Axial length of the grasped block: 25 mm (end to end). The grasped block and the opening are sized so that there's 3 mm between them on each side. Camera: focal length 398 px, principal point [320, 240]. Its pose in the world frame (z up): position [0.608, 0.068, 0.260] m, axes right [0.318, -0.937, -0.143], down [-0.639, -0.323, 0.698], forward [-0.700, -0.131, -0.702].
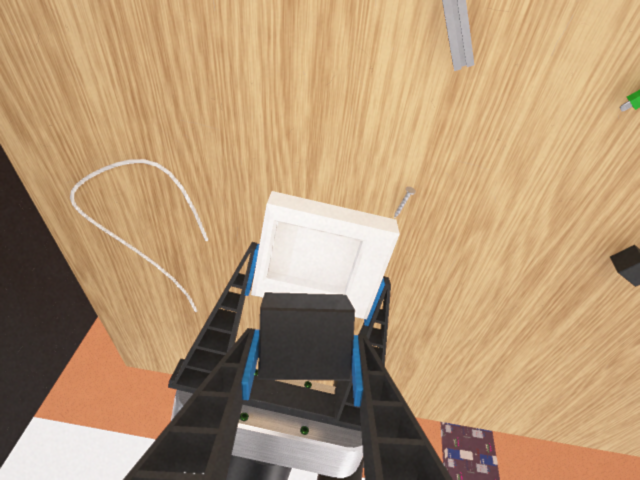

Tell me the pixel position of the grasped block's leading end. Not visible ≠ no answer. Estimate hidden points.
[304, 323]
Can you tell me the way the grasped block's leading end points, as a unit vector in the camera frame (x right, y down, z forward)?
[-0.07, -0.10, 0.99]
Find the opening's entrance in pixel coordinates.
[312, 262]
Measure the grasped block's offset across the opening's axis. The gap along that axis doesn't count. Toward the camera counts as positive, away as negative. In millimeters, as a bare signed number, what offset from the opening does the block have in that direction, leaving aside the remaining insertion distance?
-10.3
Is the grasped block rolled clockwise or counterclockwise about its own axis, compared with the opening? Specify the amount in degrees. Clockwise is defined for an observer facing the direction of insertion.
counterclockwise, 10°
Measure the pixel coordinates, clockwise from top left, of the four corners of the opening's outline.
[276, 223], [363, 242], [345, 297], [265, 280]
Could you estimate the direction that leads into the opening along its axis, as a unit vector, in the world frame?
[-0.25, 0.00, -0.97]
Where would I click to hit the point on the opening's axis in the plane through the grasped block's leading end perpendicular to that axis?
[307, 304]
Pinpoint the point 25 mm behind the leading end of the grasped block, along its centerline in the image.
[306, 345]
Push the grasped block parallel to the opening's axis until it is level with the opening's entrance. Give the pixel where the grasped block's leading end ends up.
[310, 279]
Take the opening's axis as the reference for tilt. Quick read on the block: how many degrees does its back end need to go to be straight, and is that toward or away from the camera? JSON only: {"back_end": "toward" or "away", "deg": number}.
{"back_end": "away", "deg": 26}
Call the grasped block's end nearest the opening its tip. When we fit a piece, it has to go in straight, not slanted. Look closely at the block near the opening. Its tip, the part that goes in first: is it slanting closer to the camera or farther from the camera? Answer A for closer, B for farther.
B
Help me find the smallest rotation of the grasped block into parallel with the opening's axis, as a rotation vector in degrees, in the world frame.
[2, -26, -1]
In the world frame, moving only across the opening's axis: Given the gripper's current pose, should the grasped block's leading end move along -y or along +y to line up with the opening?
+y
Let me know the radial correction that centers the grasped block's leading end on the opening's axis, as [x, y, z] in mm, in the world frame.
[9.7, 2.3, -2.5]
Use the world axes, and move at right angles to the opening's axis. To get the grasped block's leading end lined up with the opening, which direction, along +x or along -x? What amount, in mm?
+x, 9.7 mm
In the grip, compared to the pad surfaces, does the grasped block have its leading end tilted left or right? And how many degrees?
left, 4°
